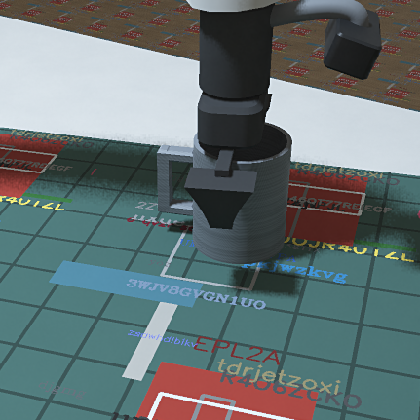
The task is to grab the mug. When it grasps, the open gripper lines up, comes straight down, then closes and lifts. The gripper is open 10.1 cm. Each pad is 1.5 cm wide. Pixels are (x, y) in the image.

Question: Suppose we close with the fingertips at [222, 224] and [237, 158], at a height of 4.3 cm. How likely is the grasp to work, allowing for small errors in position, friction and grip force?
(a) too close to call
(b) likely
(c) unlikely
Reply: b
